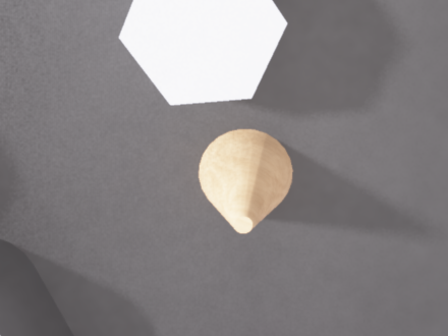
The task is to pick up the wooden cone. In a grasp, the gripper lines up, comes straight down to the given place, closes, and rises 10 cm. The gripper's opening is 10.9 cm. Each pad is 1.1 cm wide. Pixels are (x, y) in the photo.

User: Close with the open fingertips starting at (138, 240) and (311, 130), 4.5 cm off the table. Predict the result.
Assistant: A finger catches its edge, and pushes it aside.
